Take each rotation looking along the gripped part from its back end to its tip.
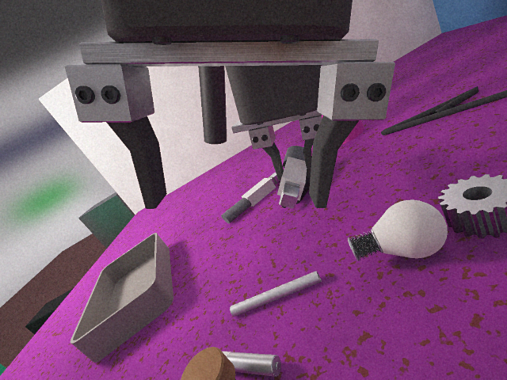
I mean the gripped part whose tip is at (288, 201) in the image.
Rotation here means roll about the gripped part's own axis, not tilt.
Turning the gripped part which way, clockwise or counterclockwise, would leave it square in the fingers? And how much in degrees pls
clockwise, 25°

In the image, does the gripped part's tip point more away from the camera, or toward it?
toward
